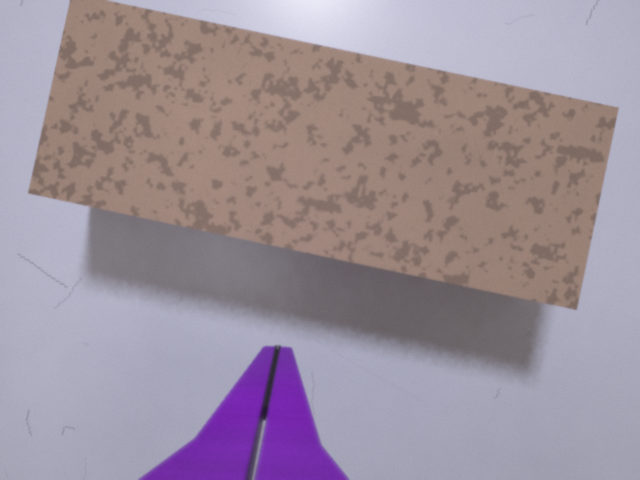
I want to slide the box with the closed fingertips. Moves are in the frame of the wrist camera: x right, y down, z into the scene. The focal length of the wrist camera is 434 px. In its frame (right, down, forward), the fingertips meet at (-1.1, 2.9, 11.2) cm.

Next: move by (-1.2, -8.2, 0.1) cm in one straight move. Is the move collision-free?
No.
